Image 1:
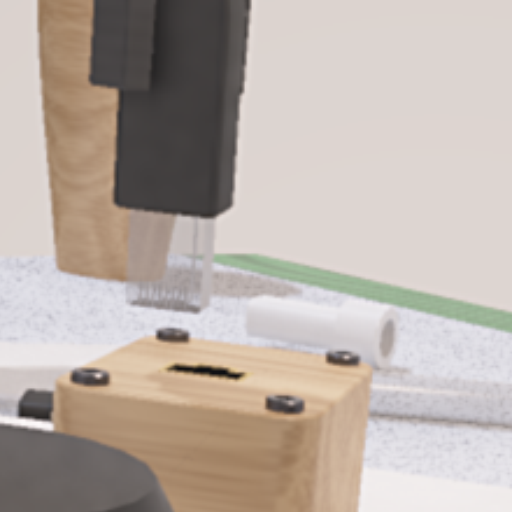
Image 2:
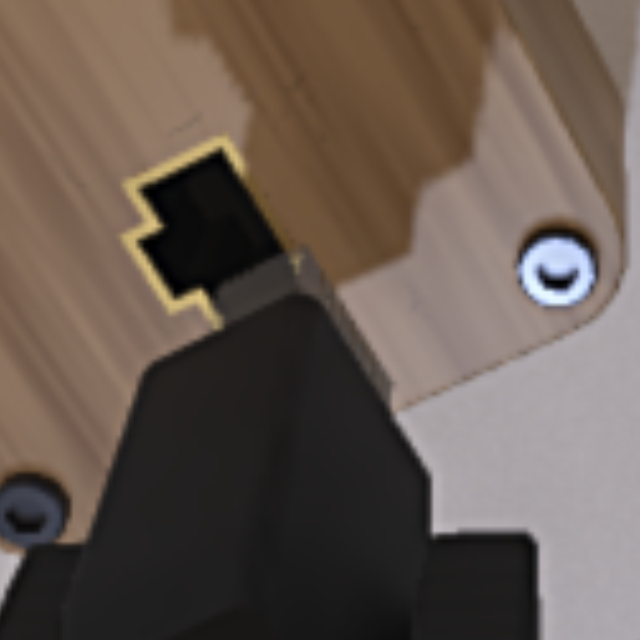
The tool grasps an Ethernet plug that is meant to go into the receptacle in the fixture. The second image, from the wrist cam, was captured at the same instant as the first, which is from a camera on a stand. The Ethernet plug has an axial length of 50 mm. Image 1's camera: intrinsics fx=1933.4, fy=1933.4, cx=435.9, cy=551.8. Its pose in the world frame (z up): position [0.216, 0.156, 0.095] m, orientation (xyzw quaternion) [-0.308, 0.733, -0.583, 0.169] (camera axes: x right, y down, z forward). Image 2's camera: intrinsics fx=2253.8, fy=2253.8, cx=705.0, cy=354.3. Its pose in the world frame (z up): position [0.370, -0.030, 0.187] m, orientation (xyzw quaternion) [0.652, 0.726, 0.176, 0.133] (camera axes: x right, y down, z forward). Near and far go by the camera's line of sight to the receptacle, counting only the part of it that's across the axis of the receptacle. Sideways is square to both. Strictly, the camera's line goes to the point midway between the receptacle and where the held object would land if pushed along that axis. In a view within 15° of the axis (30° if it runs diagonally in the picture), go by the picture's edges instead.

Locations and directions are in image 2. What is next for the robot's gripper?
Swing the Ethernet plug's rear end 2 deg left and 3 deg farther from the camera, pivoting on its tip. Move the Ethernet plug 7.5 mm left. Then guide it straight in.
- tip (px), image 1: (168, 306)
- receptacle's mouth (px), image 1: (206, 371)
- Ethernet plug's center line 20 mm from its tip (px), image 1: (175, 174)
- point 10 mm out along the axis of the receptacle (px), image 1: (211, 308)
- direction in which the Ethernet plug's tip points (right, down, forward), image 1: [-0.10, 0.94, 0.32]
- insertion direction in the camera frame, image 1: [-0.11, 0.96, 0.26]
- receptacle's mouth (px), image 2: (223, 238)
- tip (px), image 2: (306, 333)
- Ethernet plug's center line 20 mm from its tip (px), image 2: (283, 467)
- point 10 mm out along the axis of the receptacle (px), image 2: (200, 295)
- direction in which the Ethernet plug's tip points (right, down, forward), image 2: [-0.09, -0.40, 0.91]
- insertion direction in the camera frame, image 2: [-0.04, -0.43, 0.90]
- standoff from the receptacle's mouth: 10.3 mm
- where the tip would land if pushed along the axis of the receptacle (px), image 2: (324, 273)
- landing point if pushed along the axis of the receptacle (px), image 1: (163, 372)
